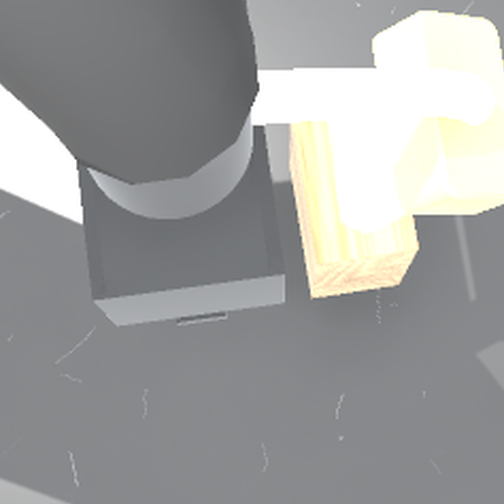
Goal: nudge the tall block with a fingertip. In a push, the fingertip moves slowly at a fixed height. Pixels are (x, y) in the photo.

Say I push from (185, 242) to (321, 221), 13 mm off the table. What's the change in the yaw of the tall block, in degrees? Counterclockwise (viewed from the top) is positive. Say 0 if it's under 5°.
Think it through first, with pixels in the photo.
In the photo, it goes mostly right.
The center of mass is at (348, 202). Projected to the push's height, it's at (345, 216).
The push's line passes through the center of mass.
Pushing right, through the center of mass, slides it with almost no turn.
Answer: 0
